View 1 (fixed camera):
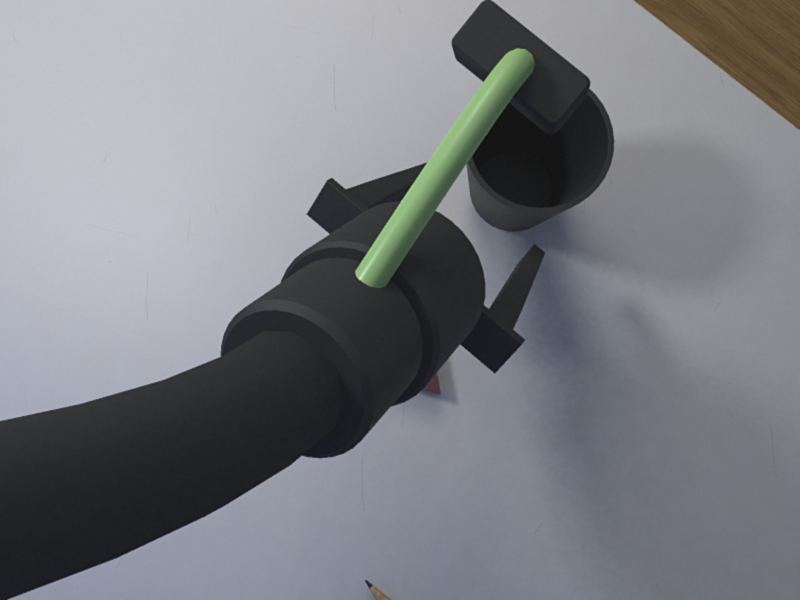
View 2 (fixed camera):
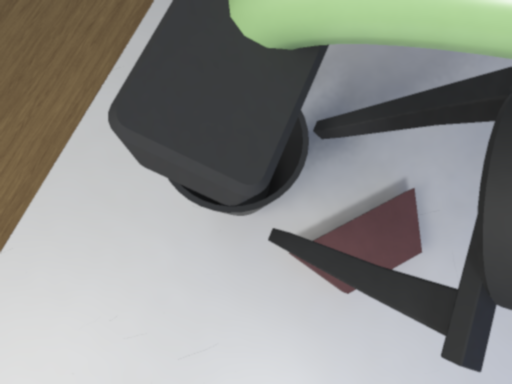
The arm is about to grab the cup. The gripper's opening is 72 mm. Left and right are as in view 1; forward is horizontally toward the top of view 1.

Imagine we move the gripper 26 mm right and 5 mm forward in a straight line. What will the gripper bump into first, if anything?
The cup
